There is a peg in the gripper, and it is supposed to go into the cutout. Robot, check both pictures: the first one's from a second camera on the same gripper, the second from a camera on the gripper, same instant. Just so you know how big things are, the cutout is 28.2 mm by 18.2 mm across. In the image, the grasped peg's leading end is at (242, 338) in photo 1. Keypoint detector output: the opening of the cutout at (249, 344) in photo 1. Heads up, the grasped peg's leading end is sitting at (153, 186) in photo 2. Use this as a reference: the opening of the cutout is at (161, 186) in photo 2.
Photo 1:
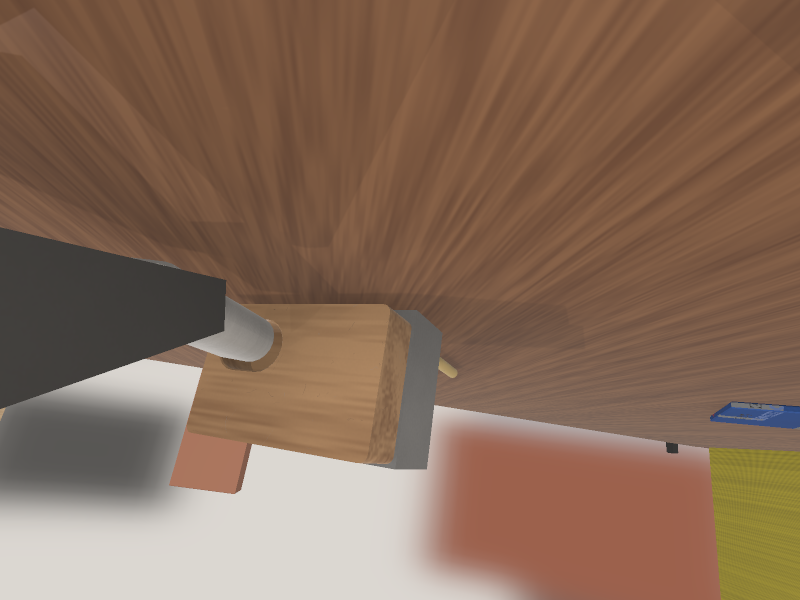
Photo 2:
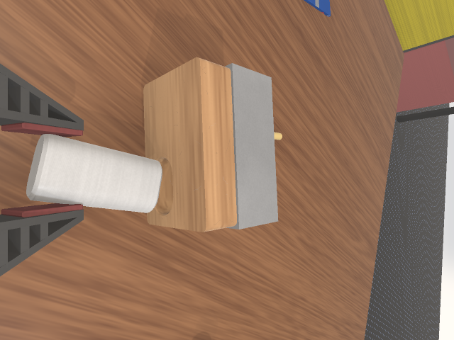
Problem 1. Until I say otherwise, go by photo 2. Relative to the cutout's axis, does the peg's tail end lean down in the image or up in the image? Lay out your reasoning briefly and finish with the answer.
Tip at (153, 186)
30 mm back along its center line: (89, 175)
If it were straight, that would be at (88, 189)
The difference has a component of 14.3 px up in the image
At about 2.41 px/mm, that's 14.3 / 2.41 = 5.9 mm
Its tail end leans asin(5.9 / 30) = 11° that way, so its tip points down in the image
Answer: Up

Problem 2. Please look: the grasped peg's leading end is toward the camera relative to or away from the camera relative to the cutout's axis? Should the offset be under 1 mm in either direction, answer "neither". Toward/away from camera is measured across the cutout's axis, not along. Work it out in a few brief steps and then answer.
Photo 2: tip at (153, 186), cutout at (161, 186)
Photo 1: tip at (242, 338), cutout at (249, 344)
Let g be the gap along the axis, d the offset away from photo 2's camera, and s the offset downward in photo 2
s ≈ 0.0 mm
In photo 2 it looks 4.2 mm out along the axis: 0.85 g + 0.52 d = 4.2
In photo 1 it looks -1.3 mm across the axis (down is positive): -0.98 d + 0.22 s = -1.3
Solving: g = 4.1 mm, d = 1.3 mm
Answer: Away
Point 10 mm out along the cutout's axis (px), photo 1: (229, 337)
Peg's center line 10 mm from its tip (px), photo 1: (226, 330)
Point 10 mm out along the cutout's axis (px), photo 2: (143, 186)
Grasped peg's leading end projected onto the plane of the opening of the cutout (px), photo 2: (160, 186)
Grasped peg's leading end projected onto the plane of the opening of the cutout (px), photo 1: (250, 341)
